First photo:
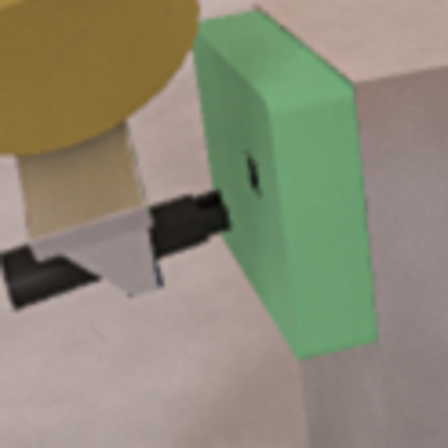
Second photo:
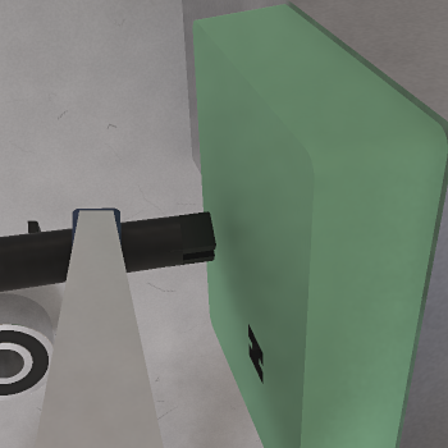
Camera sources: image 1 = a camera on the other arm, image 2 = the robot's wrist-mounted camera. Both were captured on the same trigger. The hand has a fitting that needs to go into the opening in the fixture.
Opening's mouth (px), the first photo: (253, 174)
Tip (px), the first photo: (225, 209)
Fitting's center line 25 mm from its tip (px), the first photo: (121, 243)
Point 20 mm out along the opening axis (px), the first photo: (161, 194)
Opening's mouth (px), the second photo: (255, 354)
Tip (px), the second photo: (212, 236)
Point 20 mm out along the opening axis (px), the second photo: (152, 376)
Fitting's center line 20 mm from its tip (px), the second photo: (107, 250)
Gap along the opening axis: 4 mm
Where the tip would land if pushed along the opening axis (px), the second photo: (230, 232)
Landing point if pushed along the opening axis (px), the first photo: (240, 205)
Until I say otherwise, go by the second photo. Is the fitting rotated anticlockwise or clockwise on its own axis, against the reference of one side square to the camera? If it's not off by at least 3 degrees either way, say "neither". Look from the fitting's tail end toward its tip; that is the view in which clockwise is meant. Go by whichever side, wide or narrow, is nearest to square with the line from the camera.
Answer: Anticlockwise
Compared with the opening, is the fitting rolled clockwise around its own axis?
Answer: Yes
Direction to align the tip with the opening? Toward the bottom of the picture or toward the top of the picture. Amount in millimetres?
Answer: 23 mm down
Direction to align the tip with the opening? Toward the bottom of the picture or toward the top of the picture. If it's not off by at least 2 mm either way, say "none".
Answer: Down
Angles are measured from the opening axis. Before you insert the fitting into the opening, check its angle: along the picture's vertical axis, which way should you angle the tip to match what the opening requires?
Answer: Up
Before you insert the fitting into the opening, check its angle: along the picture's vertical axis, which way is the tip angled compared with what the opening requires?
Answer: Down
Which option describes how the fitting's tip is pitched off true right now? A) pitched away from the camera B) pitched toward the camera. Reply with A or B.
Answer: B
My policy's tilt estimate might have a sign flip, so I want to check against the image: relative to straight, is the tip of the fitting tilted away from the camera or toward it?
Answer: The tip is tilted toward the camera.
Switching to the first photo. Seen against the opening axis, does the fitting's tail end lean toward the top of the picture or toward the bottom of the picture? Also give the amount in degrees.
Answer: 5.6 degrees down
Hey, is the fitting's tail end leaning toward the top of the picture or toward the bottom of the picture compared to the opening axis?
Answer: Down
